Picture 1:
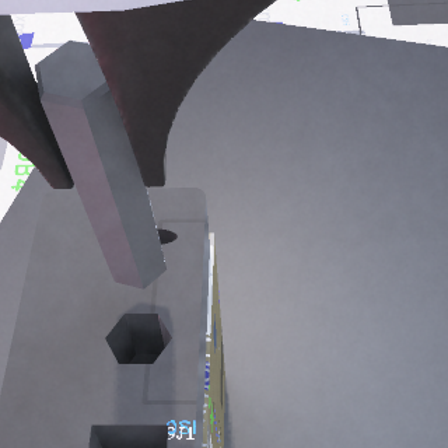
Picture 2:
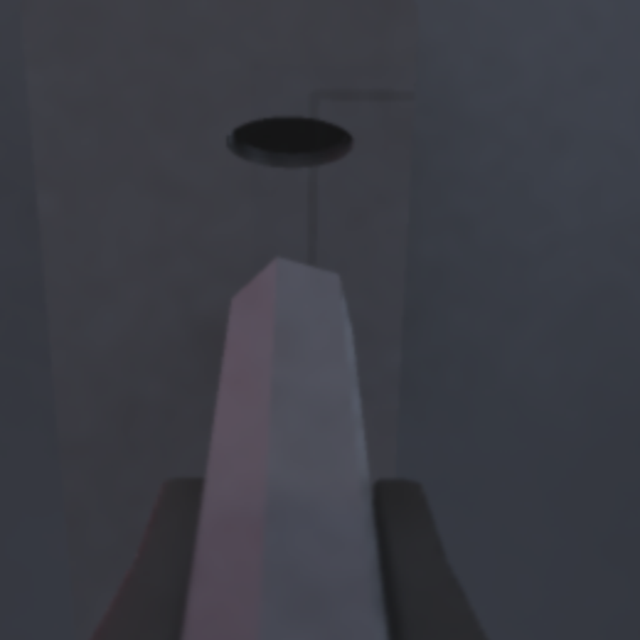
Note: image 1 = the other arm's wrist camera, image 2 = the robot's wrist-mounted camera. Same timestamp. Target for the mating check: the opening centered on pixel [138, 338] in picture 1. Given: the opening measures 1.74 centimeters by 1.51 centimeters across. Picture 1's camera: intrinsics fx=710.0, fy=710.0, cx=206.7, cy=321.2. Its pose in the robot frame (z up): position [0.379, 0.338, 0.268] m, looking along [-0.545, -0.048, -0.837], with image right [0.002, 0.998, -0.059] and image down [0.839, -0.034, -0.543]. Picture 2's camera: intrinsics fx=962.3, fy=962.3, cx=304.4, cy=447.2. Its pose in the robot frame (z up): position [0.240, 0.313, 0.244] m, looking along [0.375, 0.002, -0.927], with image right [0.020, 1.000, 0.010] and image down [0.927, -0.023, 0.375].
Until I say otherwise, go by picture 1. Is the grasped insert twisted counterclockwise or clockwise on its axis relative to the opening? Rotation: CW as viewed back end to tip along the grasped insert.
Clockwise
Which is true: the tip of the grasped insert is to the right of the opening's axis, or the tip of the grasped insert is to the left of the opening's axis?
Right
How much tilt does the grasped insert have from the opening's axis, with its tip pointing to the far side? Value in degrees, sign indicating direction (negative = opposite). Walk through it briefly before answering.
Tip at (138, 264)
50 mm back along its center line: (97, 139)
If it were straight, that would be at (102, 106)
The difference has a component of 28.4 px to the near side
At about 3.55 px/mm, that's 28.4 / 3.55 = 8.0 mm
Its back end leans asin(8.0 / 50) = 9° that way, so its tip points to the far side
So: 9
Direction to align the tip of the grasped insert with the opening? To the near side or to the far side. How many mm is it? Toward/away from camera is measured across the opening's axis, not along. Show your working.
Picture 1: tip at (138, 264), opening at (138, 338)
Picture 2: tip at (292, 311), opening at (288, 389)
Let g be the gap along the axis, d the offset away from picture 1's camera, and s the offset to the right in picture 1
s ≈ 4.5 mm
In picture 1 it looks 17.9 mm out along the axis: 0.54 g + 0.84 d - 0.02 s = 17.9
In picture 2 it looks -9.6 mm out along the axis: 0.32 g - 0.91 d - 0.27 s = -9.6
Solving: g = 12.3 mm, d = 13.5 mm
So: 13.5 mm to the near side
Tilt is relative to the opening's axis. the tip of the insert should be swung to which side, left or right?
left
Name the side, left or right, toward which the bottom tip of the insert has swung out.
right
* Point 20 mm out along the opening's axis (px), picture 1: (126, 292)
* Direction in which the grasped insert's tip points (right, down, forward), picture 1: [0.06, 0.40, 0.92]
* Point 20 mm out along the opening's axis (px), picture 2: (287, 442)
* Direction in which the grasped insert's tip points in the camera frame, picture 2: [-0.01, -0.52, 0.85]
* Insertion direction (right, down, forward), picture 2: [-0.01, -0.37, 0.93]
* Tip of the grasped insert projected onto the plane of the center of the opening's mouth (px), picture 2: (292, 289)
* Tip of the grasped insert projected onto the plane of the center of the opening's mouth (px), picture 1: (145, 292)
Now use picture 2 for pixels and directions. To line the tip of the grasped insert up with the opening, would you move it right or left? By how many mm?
0.5 mm left
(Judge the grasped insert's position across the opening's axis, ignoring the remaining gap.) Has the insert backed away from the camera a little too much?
No
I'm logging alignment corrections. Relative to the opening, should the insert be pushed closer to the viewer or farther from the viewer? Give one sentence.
It should be pushed farther from the viewer.
